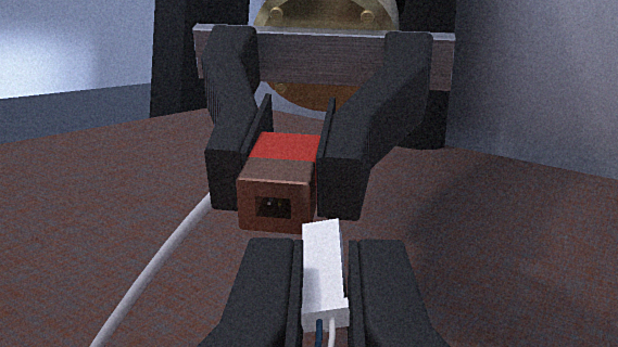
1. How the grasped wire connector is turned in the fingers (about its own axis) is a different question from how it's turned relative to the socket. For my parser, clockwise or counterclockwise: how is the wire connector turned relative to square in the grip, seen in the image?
counterclockwise
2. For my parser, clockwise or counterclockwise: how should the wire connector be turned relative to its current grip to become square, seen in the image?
clockwise
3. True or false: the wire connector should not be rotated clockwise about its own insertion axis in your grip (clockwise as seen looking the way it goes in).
False
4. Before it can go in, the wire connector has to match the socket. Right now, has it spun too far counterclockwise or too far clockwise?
counterclockwise
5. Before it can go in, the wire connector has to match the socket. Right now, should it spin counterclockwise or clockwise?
clockwise
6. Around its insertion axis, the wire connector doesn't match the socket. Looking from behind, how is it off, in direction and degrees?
Counter-clockwise by 11°
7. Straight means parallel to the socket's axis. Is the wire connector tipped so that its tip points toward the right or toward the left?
Its tip points toward the left.
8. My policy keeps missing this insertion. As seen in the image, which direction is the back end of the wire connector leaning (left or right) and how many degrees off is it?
Right, 11 degrees
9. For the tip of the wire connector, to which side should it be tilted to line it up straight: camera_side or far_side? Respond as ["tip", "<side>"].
["tip", "far_side"]
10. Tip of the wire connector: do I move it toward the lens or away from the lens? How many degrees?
Away from the lens, 8°
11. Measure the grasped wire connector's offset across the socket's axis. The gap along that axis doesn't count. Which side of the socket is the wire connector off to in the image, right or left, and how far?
Right, 12.2 mm
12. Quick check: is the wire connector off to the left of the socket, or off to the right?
It's off to the right.
